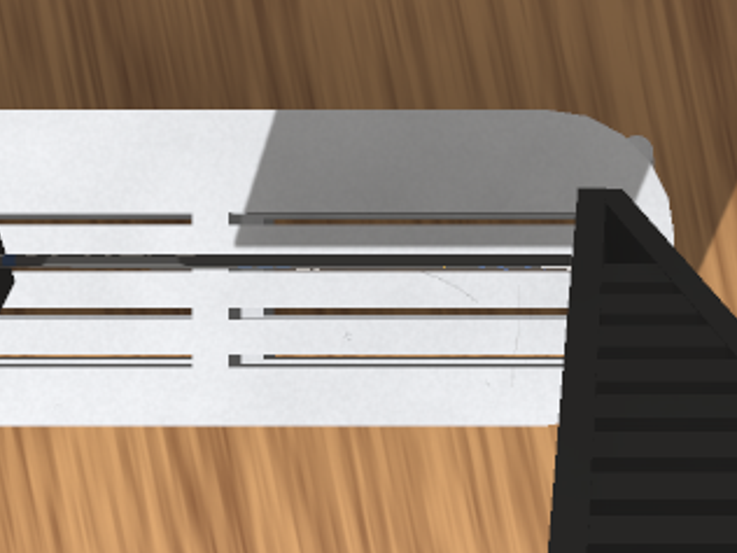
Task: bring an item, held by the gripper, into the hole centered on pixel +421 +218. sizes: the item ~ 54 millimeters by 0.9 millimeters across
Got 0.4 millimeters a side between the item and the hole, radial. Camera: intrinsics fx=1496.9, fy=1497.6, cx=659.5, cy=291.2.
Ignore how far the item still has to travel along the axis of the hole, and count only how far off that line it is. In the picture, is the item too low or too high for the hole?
It's too low in the picture.
